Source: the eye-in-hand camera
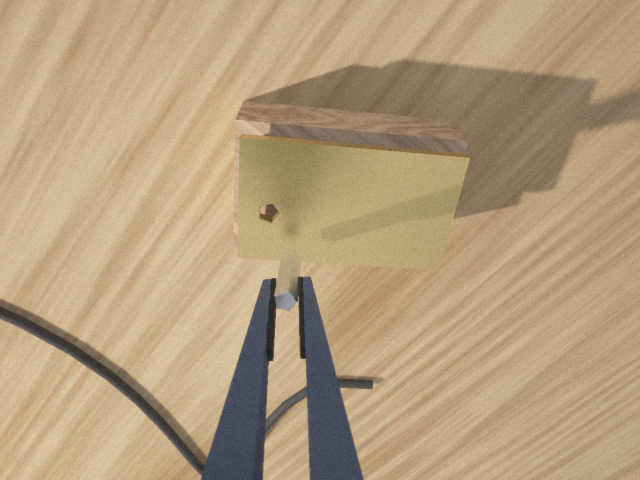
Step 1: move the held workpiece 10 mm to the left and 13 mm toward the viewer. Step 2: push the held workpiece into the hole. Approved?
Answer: Not yet. Tilt the held workpiece's back end 4 deg to the right and 2 deg away from the viewer, pivoting on its tip. Twist it 8 deg clockwise, as seen from its back end. Then make that move, and guide it straight in.
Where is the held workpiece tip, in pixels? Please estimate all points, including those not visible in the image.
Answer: (291, 256)
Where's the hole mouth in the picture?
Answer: (268, 213)
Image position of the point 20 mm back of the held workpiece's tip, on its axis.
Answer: (287, 284)
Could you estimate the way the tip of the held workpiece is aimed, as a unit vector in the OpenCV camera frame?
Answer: [0.00, -0.44, 0.90]
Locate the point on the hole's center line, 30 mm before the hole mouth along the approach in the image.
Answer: (264, 252)
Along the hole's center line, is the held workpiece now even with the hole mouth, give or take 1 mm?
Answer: no
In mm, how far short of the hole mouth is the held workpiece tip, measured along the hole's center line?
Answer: 11 mm
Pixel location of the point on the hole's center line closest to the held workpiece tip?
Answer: (267, 225)
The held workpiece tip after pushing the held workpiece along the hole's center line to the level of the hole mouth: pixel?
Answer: (291, 243)
